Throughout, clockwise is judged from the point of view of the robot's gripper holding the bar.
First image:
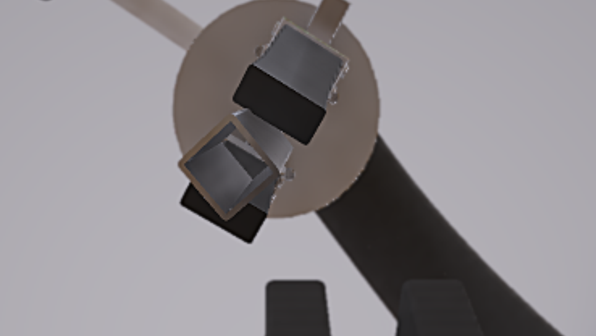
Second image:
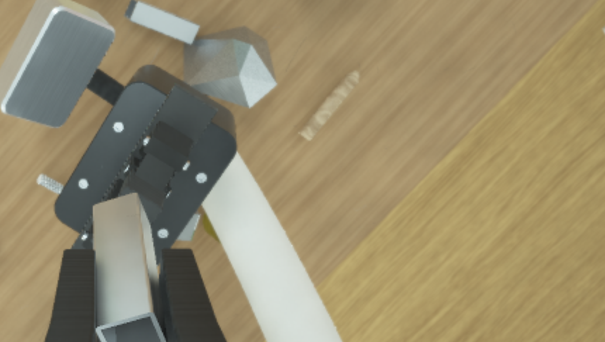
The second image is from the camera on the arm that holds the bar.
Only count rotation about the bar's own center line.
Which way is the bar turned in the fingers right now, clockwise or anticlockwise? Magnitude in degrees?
anticlockwise, 20 deg
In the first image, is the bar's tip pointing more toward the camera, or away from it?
toward
